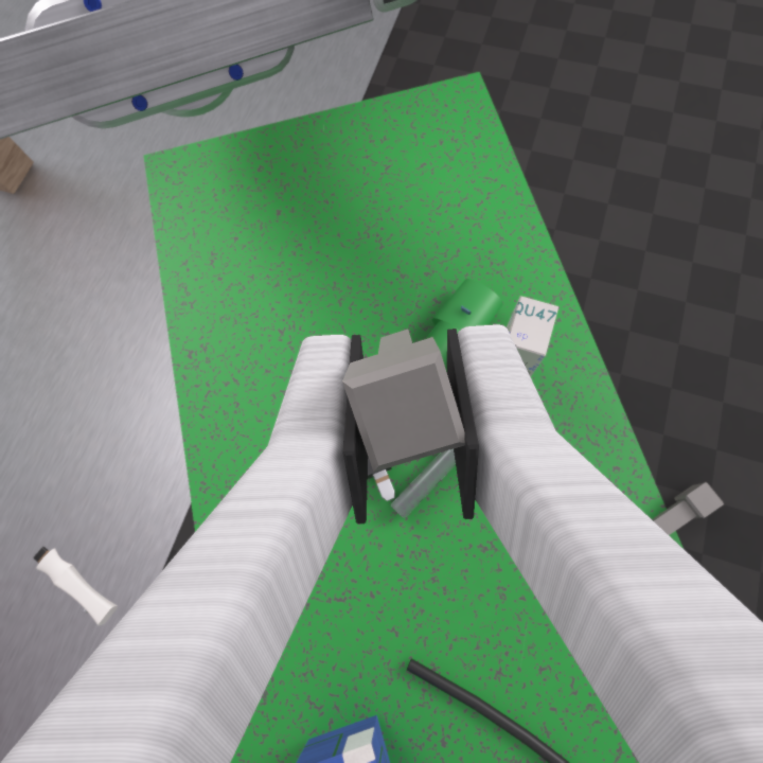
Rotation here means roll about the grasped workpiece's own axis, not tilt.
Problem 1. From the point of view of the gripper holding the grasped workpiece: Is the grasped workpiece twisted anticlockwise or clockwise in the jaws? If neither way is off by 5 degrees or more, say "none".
anticlockwise

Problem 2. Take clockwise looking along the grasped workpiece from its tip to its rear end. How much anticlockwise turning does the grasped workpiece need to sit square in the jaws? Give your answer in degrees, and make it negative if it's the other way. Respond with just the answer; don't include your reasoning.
+14.1

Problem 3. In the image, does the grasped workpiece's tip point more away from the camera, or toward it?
away

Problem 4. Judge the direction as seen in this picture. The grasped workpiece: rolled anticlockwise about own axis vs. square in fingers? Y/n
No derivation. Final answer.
yes
